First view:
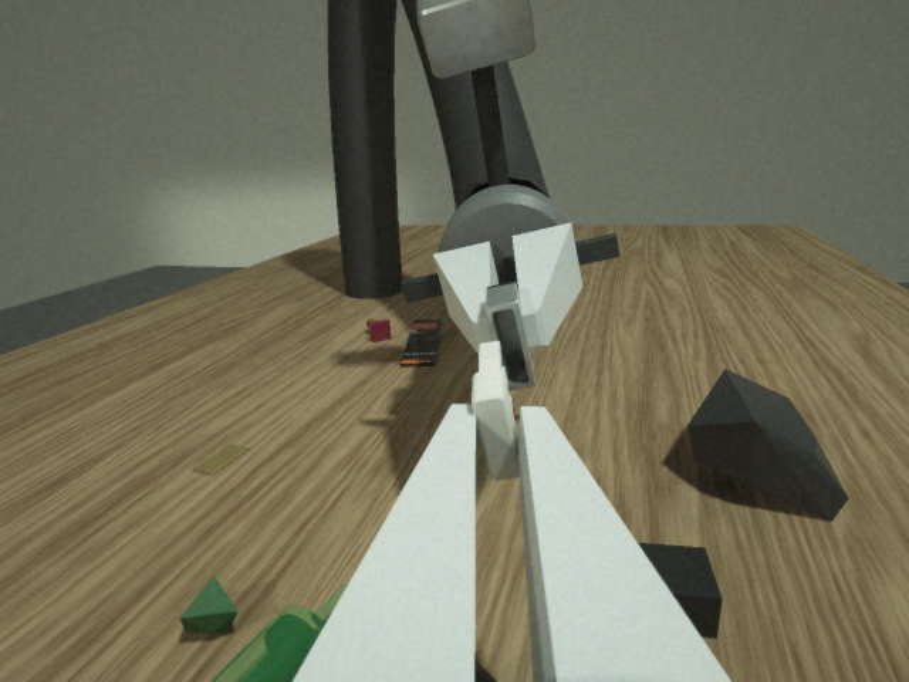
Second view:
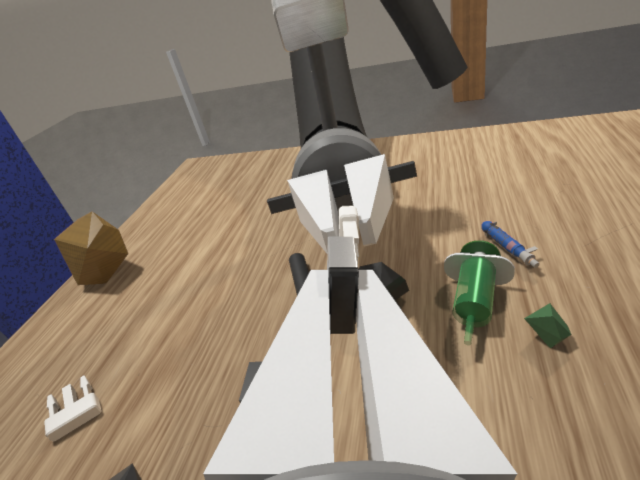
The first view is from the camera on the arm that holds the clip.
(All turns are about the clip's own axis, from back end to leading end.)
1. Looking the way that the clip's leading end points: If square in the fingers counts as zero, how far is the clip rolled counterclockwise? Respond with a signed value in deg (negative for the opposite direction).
13

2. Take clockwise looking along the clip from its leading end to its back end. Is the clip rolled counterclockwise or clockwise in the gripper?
clockwise
